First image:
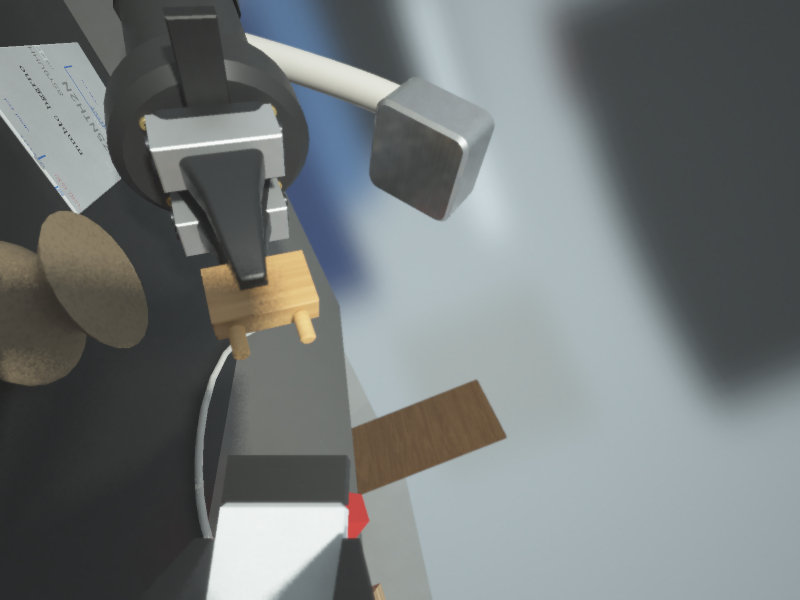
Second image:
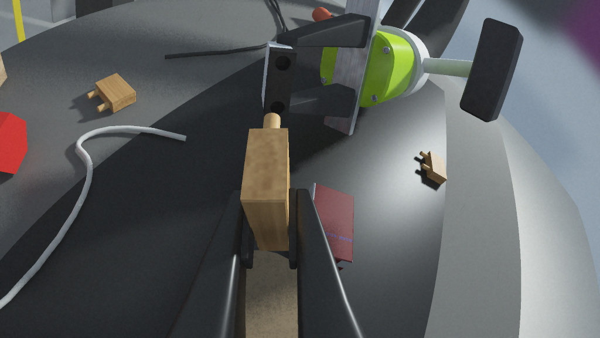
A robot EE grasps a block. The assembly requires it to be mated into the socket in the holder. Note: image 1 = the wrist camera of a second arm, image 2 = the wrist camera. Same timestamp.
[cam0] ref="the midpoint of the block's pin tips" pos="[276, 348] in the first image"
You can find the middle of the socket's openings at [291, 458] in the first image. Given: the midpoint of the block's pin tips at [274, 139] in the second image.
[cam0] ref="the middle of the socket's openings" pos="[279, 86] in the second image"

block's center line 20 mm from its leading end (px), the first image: [261, 293]
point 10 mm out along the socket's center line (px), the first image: [295, 417]
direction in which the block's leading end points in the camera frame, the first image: [0.35, 0.80, -0.48]
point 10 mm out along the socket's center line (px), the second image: [282, 94]
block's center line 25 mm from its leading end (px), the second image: [270, 213]
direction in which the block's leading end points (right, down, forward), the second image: [-0.02, -0.81, 0.59]
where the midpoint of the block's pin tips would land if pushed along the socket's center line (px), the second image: [268, 104]
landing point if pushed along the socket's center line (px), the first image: [263, 460]
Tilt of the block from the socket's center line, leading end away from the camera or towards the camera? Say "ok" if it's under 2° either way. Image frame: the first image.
towards
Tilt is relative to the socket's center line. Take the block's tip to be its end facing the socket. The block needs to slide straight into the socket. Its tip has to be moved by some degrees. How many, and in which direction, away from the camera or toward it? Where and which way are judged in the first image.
10 degrees, away from the camera.
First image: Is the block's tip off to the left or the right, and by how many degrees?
The right, 19°
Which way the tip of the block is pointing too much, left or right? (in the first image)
It points too much to the right.
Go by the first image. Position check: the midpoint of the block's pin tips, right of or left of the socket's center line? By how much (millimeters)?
left, 6.9 mm
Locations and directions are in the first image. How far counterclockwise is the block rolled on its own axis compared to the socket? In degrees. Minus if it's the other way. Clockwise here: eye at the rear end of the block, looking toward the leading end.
+10
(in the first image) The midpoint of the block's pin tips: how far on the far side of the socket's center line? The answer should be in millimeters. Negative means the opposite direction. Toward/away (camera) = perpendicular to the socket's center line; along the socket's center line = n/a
+5.7
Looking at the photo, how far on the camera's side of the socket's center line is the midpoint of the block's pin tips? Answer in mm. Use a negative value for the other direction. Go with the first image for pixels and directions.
-5.7
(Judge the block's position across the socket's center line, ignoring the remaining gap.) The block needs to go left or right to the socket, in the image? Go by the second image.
Right
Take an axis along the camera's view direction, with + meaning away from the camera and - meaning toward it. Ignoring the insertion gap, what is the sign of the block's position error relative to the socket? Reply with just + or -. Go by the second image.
+
